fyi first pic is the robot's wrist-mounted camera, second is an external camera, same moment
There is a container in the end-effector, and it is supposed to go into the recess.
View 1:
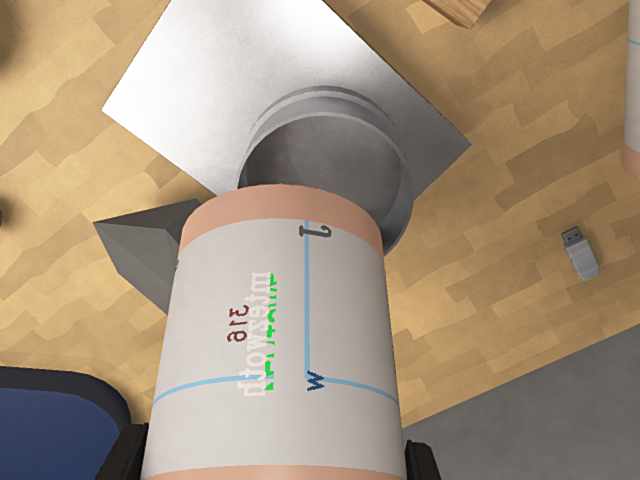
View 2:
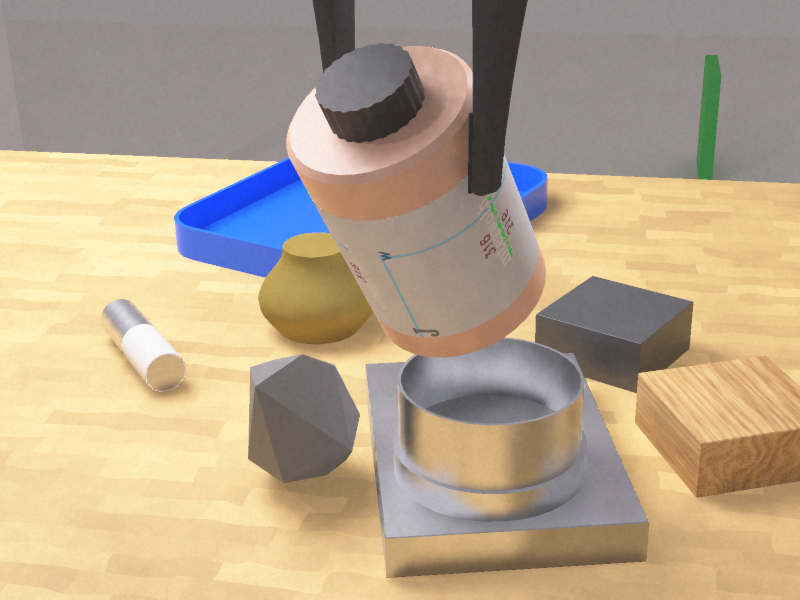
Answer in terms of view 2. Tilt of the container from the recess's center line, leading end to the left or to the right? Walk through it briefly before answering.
Leading end at (462, 291)
50 mm back along its center line: (414, 189)
If it were straight, that would be at (462, 152)
The difference has a component of 46.0 px to the left
At about 3.11 px/mm, that's 46.0 / 3.11 = 14.8 mm
Its tail end leans asin(14.8 / 50) = 17° that way, so its leading end points to the right
Answer: right
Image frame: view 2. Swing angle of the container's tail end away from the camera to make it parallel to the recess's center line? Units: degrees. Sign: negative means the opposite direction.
+23
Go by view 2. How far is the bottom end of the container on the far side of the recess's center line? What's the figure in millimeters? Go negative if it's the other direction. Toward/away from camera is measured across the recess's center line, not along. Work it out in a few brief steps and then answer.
View 2: leading end at (462, 291), recess at (490, 377)
View 1: leading end at (282, 243), recess at (323, 202)
Let g be the gap along the axis, d the offset away from view 2's camera, and s the offset to the right in view 2
s ≈ -10.0 mm
In view 2 it looks 29.4 mm out along the axis: 0.88 g + 0.47 d + 0.01 s = 29.4
In view 1 it looks 12.6 mm out along the axis: 0.4 g - 0.69 d - 0.61 s = 12.6
Solving: g = 29.4 mm, d = 7.6 mm
Answer: +7.6
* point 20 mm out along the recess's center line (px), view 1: (323, 227)
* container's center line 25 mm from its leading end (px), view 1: (280, 317)
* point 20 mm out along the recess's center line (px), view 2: (491, 326)
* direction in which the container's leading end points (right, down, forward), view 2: [0.33, 0.64, 0.69]
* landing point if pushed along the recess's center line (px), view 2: (462, 367)
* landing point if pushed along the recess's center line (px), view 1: (289, 205)
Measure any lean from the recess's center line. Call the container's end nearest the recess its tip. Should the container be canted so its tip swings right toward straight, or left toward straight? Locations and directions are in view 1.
Right
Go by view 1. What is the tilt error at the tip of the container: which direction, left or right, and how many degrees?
Left, 4°
